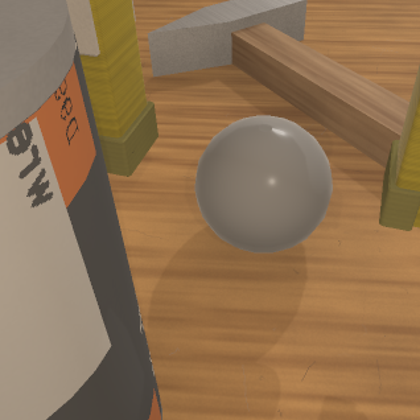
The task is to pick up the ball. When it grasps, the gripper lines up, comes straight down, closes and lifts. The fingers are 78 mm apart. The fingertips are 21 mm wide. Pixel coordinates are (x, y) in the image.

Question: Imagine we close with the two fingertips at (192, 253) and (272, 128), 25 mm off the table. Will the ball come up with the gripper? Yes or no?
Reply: Yes
